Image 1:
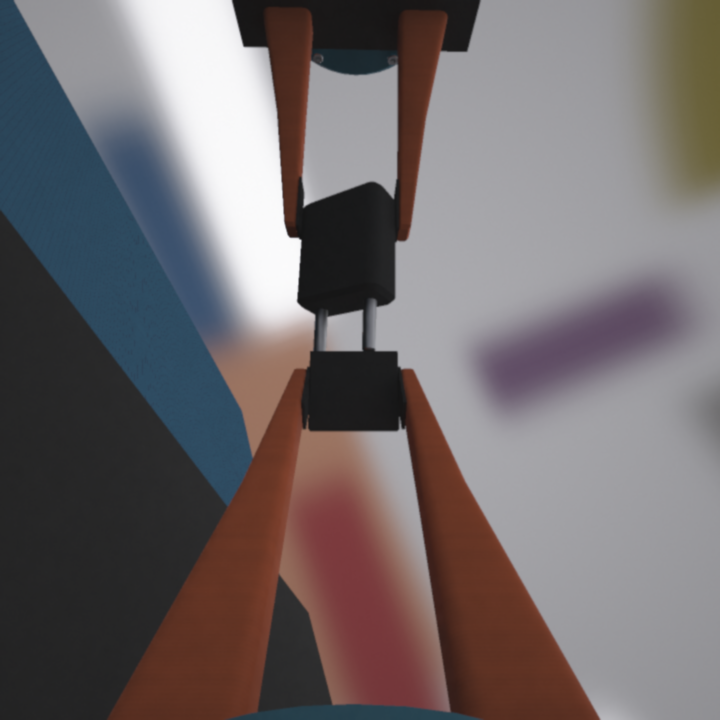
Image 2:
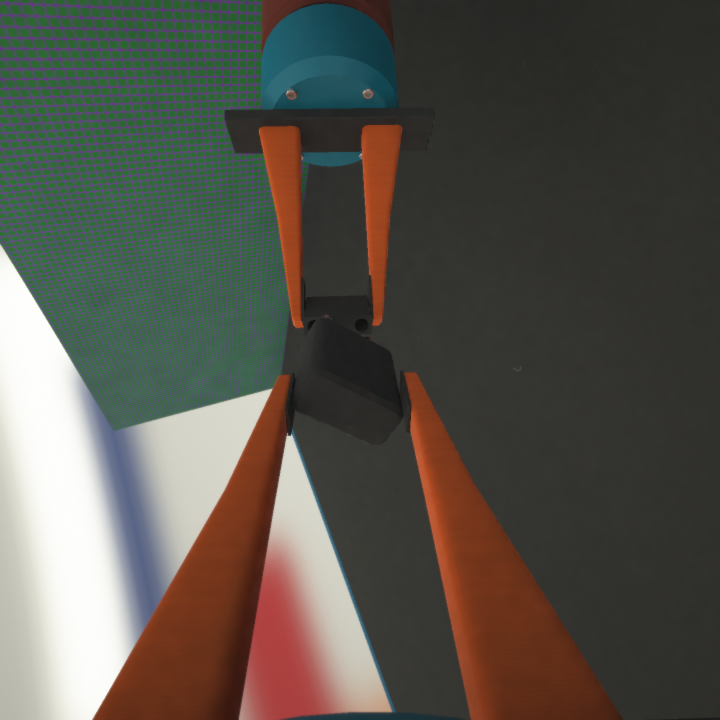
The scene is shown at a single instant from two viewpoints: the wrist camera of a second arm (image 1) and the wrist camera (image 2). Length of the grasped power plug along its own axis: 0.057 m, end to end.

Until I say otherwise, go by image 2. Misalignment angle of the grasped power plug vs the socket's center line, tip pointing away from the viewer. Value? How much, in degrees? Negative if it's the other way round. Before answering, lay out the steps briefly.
Tip at (346, 330)
50 mm back along its center line: (348, 399)
If it were straight, that would be at (352, 396)
The difference has a component of 3.3 px away from the viewer
At about 2.77 px/mm, that's 3.3 / 2.77 = 1.2 mm
Its back end leans asin(1.2 / 50) = 1° that way, so its tip points toward the viewer
Answer: -1
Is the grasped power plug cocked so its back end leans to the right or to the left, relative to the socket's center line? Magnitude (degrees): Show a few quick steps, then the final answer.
Tip at (346, 330)
50 mm back along its center line: (348, 399)
If it were straight, that would be at (352, 396)
The difference has a component of 4.8 px to the left
At about 3.26 px/mm, that's 4.8 / 3.26 = 1.5 mm
Its back end leans asin(1.5 / 50) = 2° that way, so its tip points to the right
Answer: 2° left
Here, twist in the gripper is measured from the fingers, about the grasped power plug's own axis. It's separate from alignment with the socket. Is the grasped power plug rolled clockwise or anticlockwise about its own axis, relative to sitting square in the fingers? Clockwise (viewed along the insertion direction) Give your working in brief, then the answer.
Across its tip, its midline runs from (321, 316) to (371, 342)
Square in the fingers, that would run from (318, 330) to (375, 329)
So it's rolled about 31° clockwise
Answer: clockwise
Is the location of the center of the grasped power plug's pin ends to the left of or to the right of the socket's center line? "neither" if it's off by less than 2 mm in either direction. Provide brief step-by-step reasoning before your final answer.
Tip at (346, 330), socket at (338, 325)
Gap along the axis ≈ 0.3 mm
Pushed straight in, it lands at (346, 329)
Its miss has a component of 8.4 px to the right
Scale that way ≈ 2.48 px/mm
Offset = 8.4 / 2.48 = 3.4 mm
Answer: right
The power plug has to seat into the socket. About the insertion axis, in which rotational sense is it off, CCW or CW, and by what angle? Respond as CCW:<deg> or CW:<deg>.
CW:31
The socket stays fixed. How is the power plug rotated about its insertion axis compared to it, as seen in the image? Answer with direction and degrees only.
clockwise 31 degrees
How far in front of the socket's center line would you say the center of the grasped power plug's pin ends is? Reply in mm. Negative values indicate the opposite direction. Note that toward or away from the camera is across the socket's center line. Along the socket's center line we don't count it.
-1.9
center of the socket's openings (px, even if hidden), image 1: (353, 354)
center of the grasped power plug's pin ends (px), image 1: (343, 354)
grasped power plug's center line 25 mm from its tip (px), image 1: (345, 284)
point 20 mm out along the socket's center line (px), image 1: (353, 295)
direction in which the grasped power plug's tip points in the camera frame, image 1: [-0.03, 0.96, -0.29]
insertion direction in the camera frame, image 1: [0.00, 0.96, -0.26]
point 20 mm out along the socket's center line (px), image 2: (339, 347)
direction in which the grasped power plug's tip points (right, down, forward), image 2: [-0.02, -0.47, 0.88]
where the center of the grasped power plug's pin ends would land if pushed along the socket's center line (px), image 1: (343, 355)
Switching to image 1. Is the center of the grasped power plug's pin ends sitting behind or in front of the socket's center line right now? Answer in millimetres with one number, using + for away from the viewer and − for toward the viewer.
1.8
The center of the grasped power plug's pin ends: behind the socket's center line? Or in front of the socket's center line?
behind
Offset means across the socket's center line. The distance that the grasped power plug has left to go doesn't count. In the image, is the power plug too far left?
Yes
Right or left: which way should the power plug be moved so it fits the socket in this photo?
right
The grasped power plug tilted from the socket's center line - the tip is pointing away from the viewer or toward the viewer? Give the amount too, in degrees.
1° toward
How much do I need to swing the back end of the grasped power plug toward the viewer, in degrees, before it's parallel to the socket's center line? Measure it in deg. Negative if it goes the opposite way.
1
